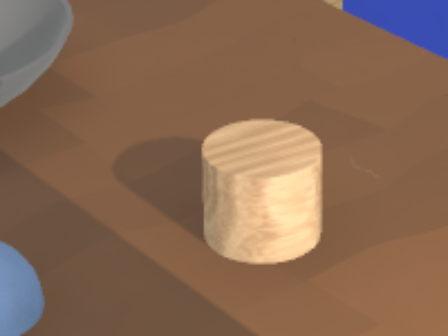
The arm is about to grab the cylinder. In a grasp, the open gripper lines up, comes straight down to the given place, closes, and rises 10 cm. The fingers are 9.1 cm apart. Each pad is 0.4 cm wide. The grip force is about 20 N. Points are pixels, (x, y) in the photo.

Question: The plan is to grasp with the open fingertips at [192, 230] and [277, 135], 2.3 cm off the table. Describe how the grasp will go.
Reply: It's held firmly, and lifts cleanly.
